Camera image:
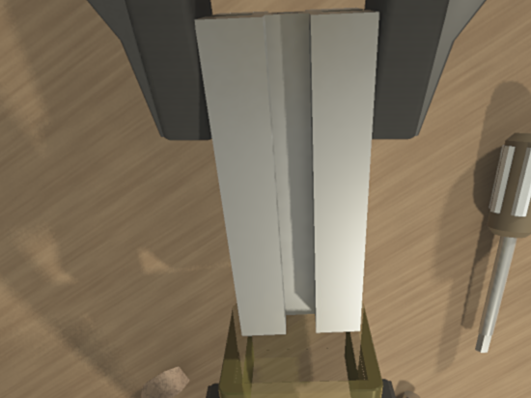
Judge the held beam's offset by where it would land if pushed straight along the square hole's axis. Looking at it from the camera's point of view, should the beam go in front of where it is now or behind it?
front
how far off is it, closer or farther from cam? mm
farther, 2.5 mm
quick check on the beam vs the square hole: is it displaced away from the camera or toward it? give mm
away from the camera, 2.5 mm
